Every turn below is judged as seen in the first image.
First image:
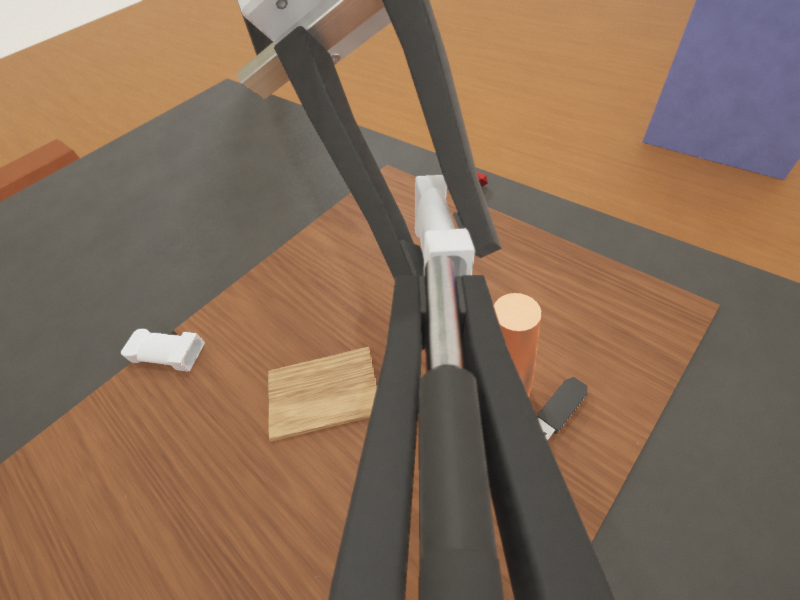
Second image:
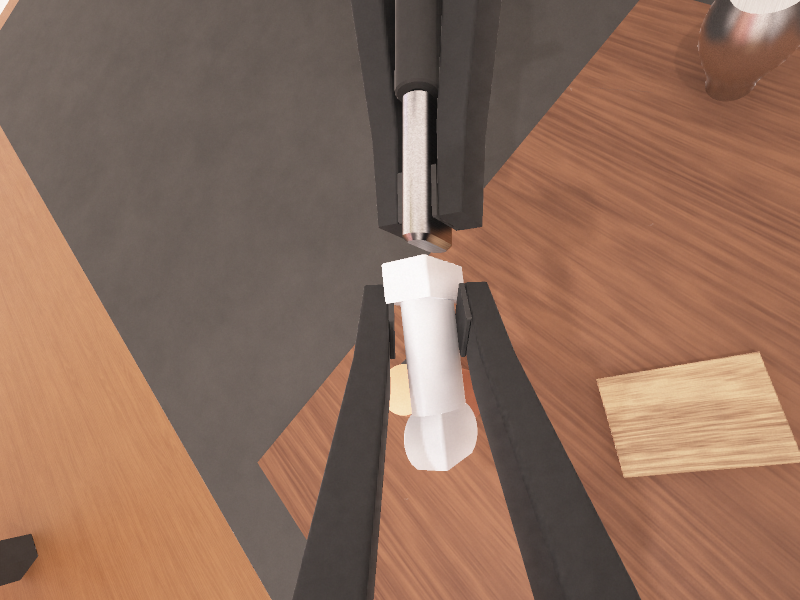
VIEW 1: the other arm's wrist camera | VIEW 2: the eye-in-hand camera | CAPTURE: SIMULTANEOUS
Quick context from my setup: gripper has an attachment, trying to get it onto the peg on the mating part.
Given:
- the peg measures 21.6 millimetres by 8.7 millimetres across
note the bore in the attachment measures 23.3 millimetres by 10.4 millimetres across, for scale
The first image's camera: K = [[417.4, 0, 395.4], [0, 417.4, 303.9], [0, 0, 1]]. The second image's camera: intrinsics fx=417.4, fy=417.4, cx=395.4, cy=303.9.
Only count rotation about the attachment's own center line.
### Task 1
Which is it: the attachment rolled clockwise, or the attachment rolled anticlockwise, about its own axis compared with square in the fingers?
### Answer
Clockwise
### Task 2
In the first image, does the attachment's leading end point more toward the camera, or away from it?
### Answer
Toward
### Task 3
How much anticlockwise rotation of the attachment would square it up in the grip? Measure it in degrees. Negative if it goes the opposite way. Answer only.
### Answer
+31
